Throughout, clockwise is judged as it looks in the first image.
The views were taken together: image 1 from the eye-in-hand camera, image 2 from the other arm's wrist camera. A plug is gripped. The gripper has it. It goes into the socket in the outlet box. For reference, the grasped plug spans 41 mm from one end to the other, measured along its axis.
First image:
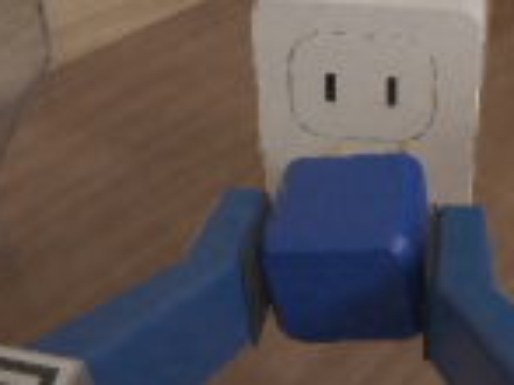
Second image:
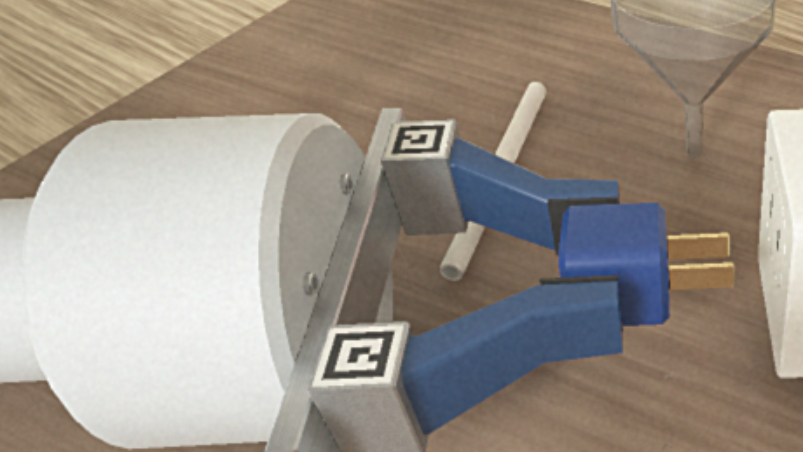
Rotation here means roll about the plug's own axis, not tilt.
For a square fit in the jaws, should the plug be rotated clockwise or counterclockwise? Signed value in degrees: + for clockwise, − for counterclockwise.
8
